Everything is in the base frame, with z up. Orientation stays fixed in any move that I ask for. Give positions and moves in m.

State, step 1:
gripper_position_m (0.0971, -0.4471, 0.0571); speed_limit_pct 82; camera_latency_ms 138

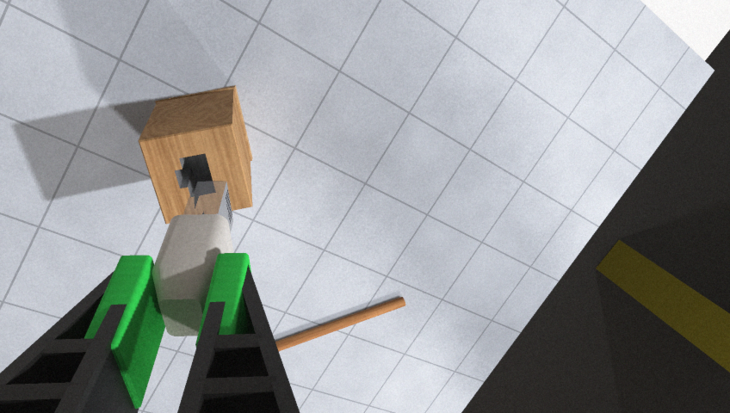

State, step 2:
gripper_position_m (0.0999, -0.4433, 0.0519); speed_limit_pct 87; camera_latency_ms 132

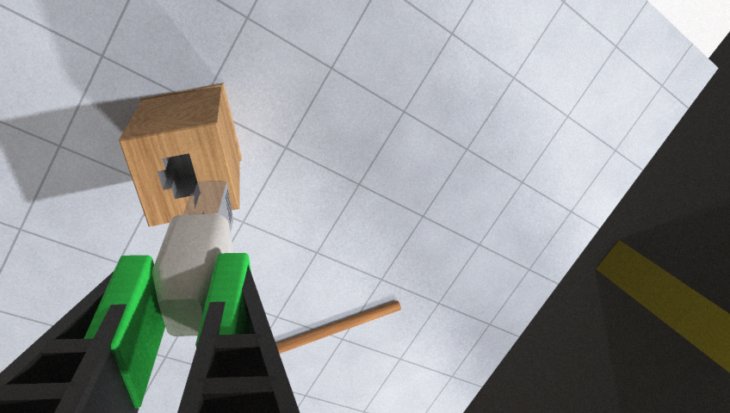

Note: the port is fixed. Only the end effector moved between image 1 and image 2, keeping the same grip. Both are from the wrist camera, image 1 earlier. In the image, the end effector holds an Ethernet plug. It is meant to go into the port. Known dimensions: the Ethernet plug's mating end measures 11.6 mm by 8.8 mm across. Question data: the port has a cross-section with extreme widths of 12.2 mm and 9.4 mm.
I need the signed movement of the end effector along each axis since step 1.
(0.0028, 0.0038, -0.0052)

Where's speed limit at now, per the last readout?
87%
